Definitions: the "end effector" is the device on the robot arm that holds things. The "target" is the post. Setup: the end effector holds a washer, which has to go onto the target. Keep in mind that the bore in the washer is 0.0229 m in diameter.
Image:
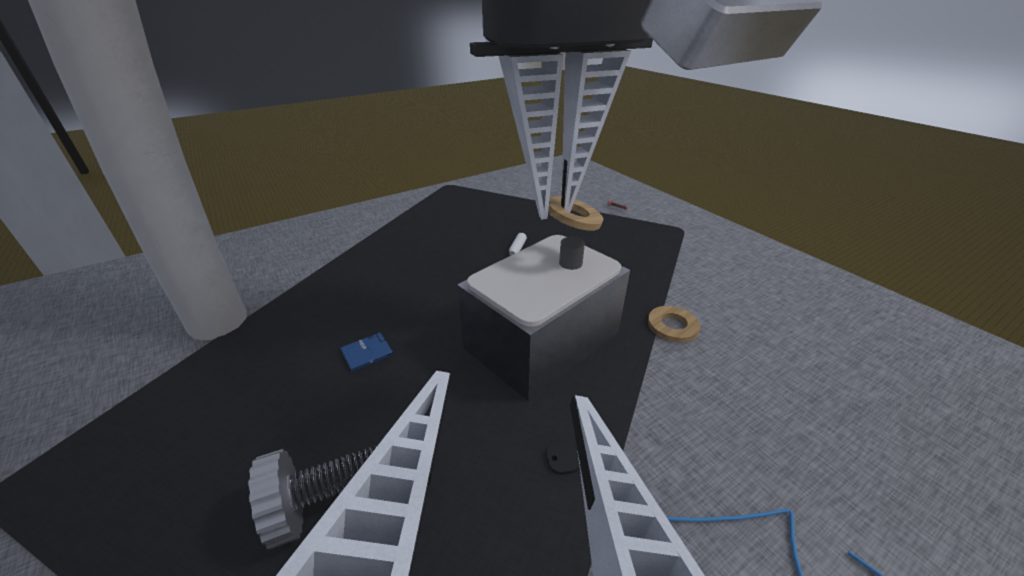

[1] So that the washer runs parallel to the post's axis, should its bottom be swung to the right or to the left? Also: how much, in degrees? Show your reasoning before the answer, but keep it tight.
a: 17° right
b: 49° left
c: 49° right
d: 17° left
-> Bottom at (572, 215)
10 mm back along its center line: (577, 203)
If it were straight, that would be at (573, 203)
The difference has a component of 3.9 px to the right
At about 1.36 px/mm, that's 3.9 / 1.36 = 2.9 mm
Its rear end leans asin(2.9 / 10) = 17° that way, so its bottom points to the left
Answer: a
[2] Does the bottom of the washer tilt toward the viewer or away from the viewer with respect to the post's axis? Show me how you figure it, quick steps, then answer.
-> If it were straight, the washer would be seen about 64° from end-on
It's seen about 70° from end-on
Its rear end leans 70 - 64 = 6° away from the viewer, so its bottom points toward the viewer
Answer: toward
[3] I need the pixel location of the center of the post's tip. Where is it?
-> (572, 242)
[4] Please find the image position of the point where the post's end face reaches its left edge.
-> (560, 241)
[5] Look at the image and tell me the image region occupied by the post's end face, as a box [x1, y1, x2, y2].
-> [560, 236, 584, 248]
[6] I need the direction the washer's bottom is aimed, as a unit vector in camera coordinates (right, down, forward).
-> [-0.29, 0.80, 0.52]
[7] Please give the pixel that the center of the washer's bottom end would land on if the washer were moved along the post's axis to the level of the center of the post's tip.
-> (570, 239)
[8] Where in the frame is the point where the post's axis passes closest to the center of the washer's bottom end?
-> (574, 218)
